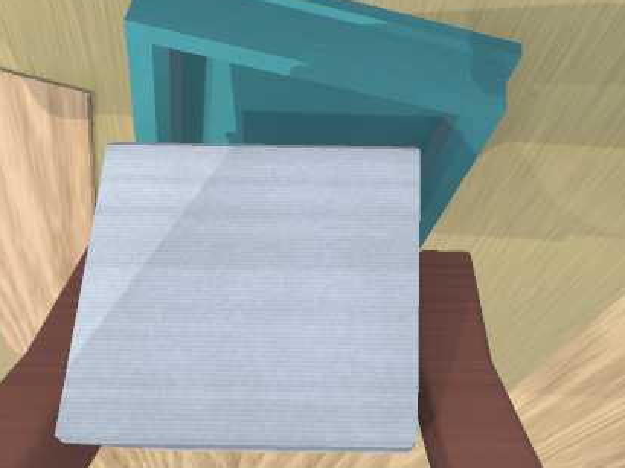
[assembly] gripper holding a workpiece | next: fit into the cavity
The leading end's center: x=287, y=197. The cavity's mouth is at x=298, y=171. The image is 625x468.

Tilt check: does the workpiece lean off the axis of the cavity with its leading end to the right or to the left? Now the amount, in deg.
left, 5.7°
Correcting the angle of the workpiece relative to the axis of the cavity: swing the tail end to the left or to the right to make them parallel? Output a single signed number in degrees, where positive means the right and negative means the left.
-5.7
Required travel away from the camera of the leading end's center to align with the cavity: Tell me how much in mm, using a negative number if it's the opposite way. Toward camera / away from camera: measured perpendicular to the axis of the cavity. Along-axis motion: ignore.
1.2
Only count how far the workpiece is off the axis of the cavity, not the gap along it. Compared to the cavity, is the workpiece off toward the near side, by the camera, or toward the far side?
Toward the near side, 1.2 mm.
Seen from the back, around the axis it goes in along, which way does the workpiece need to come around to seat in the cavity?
Clockwise
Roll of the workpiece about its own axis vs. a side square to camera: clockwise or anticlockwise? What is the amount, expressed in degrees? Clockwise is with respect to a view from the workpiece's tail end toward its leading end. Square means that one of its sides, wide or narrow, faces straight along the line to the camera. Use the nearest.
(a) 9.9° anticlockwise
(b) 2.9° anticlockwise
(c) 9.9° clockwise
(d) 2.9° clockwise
a
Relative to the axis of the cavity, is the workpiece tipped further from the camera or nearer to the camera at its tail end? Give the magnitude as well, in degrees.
further, 10.7°
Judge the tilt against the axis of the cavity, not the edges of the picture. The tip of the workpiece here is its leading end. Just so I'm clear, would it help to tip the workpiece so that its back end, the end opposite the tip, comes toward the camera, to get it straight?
Yes
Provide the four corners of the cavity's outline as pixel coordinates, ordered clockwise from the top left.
x=166, y=56, x=460, y=123, x=390, y=250, x=170, y=208
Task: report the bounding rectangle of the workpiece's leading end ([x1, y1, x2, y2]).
[115, 141, 414, 237]
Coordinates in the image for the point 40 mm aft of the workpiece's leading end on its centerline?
x=268, y=432
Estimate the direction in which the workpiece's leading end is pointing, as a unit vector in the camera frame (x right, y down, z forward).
[0.01, -0.94, 0.35]
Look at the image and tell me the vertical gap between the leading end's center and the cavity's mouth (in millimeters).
6.8 mm
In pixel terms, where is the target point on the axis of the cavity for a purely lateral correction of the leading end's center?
x=293, y=202
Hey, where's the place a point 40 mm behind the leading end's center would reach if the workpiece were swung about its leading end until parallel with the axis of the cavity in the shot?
x=244, y=422
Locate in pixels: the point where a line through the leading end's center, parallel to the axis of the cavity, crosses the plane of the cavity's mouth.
x=293, y=166
